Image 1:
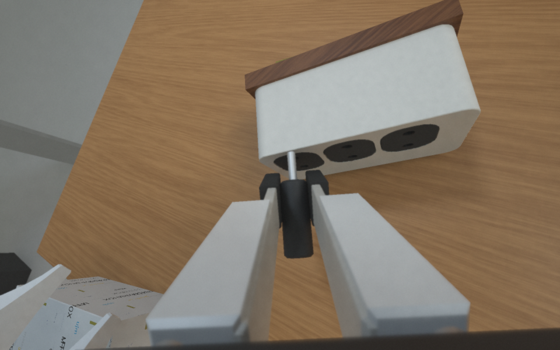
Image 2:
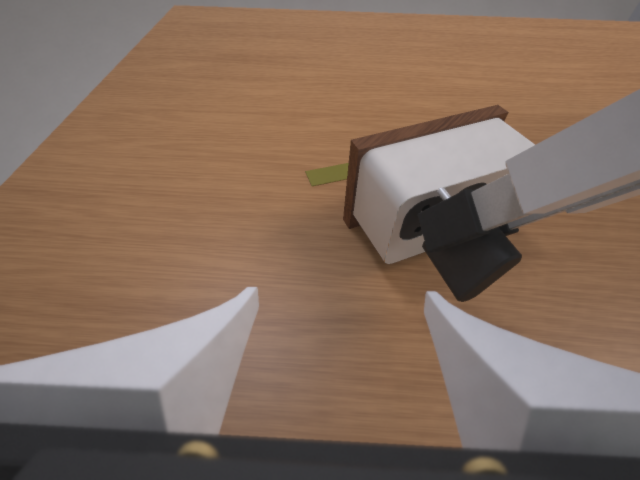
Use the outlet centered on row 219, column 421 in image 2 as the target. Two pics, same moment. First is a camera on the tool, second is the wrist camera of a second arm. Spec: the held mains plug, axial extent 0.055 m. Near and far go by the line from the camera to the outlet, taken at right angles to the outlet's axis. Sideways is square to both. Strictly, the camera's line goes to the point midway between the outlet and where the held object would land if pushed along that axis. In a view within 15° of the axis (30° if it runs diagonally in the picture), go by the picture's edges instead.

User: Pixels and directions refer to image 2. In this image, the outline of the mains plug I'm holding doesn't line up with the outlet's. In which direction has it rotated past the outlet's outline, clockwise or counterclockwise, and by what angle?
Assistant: Clockwise, 20°.
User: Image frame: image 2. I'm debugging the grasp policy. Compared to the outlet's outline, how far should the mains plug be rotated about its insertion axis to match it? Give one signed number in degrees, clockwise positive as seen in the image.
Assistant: -20°
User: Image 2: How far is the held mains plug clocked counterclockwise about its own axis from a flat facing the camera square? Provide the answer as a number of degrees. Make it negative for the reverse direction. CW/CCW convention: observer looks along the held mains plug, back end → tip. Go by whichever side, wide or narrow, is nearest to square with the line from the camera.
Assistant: +32
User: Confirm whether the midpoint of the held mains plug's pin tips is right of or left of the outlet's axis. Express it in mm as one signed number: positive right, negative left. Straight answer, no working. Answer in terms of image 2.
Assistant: +10.0
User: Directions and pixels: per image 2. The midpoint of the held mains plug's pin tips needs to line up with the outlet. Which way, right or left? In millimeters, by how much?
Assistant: left, 10.0 mm
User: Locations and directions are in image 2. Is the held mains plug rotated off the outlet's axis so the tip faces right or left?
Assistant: right
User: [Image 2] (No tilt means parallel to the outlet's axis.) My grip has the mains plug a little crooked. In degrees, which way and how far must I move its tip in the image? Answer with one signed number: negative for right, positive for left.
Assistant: 4°
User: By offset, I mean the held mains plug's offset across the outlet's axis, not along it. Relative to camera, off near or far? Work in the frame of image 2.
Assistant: Near
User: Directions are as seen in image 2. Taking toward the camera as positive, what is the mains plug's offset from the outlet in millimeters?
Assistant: 11.9 mm
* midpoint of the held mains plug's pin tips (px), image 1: [291, 157]
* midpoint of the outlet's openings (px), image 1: [299, 162]
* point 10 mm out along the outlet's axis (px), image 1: [301, 177]
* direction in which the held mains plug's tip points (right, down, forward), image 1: [-0.06, -0.98, 0.21]
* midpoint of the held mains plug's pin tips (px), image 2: [430, 201]
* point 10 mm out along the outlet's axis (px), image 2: [431, 230]
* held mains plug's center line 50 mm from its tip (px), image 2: [482, 273]
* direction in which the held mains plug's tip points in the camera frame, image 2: [-0.35, -0.77, 0.54]
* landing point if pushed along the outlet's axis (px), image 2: [429, 200]
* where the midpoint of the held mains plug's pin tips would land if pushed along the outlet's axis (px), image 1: [291, 155]
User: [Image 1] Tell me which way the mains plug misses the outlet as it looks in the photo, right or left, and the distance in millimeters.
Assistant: Left, 4.6 millimeters
